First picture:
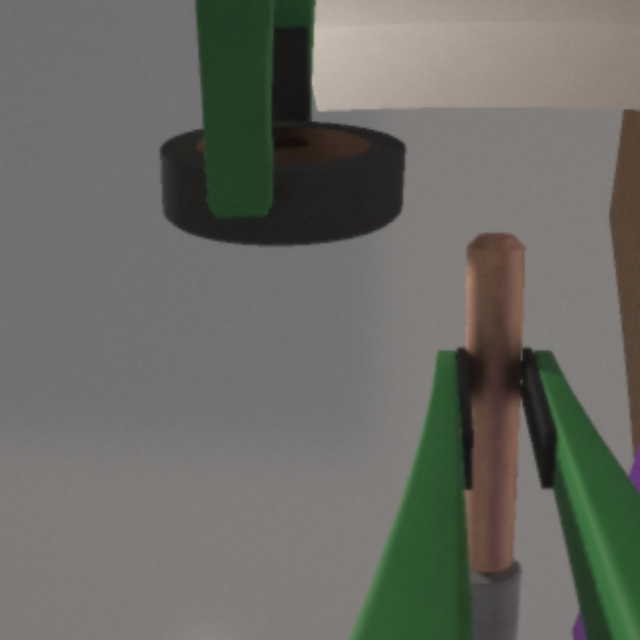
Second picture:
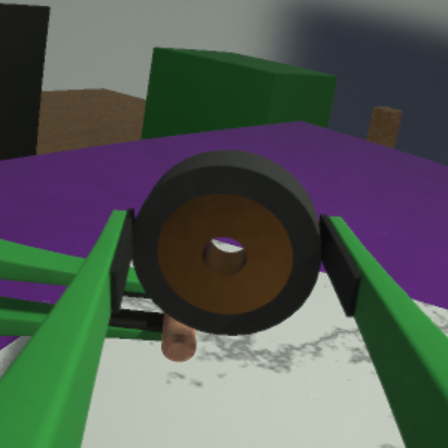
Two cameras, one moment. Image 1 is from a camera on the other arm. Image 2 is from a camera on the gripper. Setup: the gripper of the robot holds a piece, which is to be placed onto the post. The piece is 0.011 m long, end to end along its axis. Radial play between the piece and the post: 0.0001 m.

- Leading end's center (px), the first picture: (282, 207)
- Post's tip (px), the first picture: (496, 235)
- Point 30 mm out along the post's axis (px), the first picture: (498, 32)
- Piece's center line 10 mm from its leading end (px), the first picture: (282, 147)
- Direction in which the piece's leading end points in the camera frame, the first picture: [-0.07, 0.88, 0.46]
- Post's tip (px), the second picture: (178, 351)
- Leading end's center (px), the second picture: (230, 233)
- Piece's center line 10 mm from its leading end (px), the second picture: (224, 255)
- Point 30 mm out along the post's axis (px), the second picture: (174, 434)
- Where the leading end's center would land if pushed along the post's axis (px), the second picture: (229, 228)
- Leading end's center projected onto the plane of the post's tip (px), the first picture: (283, 228)

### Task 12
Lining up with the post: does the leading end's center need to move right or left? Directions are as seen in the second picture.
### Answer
Left

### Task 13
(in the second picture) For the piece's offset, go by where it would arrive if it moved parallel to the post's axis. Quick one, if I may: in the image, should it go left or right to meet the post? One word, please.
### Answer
left

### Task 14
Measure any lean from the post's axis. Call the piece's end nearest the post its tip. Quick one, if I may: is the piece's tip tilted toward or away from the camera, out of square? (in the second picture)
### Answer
Toward

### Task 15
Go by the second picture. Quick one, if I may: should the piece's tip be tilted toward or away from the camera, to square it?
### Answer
Away

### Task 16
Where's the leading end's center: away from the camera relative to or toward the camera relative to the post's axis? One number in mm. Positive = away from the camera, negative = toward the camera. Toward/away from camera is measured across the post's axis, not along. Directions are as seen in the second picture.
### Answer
-32.4

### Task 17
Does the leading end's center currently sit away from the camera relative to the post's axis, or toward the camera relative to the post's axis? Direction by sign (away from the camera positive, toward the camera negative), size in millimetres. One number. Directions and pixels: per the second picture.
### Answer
-32.4

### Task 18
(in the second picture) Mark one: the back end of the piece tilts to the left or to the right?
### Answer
left

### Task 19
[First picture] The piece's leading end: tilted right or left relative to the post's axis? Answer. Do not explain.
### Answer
Left

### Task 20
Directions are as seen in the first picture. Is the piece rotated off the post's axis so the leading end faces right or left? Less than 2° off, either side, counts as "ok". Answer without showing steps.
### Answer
Left
